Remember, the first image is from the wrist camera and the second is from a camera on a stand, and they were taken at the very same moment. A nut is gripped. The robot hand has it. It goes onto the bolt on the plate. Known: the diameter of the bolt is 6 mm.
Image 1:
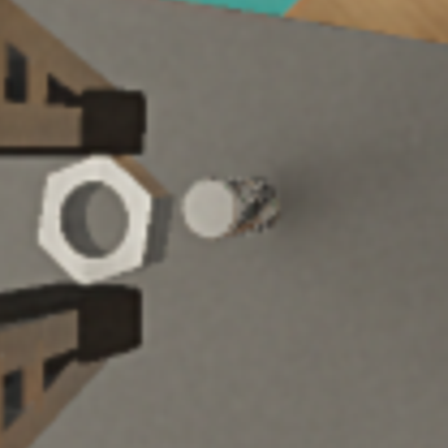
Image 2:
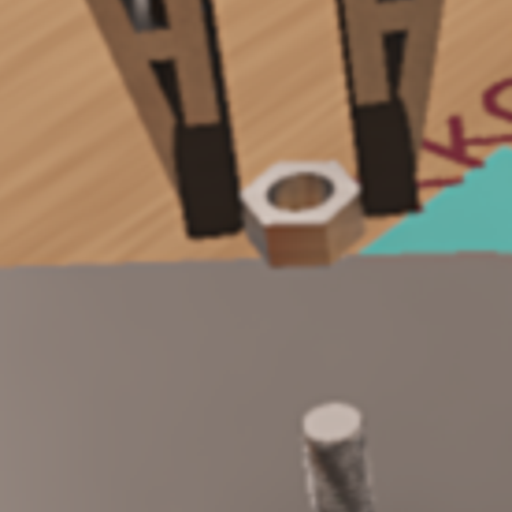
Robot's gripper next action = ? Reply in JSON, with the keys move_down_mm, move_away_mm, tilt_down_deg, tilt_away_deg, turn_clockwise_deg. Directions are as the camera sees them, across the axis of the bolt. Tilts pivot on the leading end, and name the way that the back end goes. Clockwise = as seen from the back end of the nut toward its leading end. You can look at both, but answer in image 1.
{"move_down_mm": 0.0, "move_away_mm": 0.1, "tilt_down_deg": 0, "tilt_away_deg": 0, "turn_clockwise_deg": 0}
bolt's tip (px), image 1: (209,209)
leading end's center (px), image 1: (119,217)
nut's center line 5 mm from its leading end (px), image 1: (94,219)
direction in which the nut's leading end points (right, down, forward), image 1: [0.23, 0.01, 0.97]
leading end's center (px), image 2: (306,238)
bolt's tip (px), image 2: (331,422)
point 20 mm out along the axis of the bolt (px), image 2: (307,248)
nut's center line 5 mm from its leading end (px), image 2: (300,193)
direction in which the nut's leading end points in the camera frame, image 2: [0.11, 0.85, 0.51]
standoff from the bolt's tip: 2.1 cm
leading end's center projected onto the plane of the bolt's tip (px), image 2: (331,422)
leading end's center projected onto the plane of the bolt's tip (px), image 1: (210,209)
